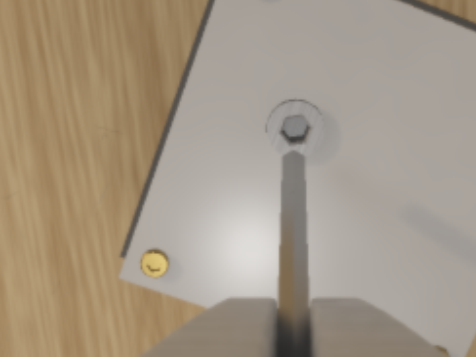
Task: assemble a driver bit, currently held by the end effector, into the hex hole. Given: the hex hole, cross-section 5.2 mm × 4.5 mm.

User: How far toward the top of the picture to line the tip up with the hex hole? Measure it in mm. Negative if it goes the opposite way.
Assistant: 3.3
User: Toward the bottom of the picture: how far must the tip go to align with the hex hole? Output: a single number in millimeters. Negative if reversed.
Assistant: -3.3
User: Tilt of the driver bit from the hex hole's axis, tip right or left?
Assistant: Right
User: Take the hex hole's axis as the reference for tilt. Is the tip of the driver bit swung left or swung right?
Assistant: It's swung right.
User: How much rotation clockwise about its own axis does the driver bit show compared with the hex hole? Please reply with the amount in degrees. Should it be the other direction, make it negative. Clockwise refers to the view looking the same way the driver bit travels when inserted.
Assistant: -21
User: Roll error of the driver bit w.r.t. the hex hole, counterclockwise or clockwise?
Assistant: Counterclockwise
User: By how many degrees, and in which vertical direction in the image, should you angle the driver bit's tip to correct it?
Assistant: 7° down
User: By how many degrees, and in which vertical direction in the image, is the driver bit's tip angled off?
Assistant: 7° up
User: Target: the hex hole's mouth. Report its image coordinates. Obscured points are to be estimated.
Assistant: [296, 130]
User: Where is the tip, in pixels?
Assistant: [293, 161]
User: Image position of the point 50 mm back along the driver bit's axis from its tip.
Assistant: [293, 297]
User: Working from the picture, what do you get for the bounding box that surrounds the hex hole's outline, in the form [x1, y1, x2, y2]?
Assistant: [282, 117, 309, 143]
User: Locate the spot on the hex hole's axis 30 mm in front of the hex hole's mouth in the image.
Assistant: [306, 169]
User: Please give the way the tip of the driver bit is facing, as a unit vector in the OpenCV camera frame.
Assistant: [0.00, -0.45, 0.89]
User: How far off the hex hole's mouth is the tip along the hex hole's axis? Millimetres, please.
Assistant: Hard to tell when looking along the axis: about 0 to 16 mm. A side view would settle it.
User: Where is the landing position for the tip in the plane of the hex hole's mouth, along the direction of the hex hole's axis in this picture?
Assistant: [290, 148]
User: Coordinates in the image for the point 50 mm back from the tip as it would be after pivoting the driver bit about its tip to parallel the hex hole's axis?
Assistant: [313, 253]
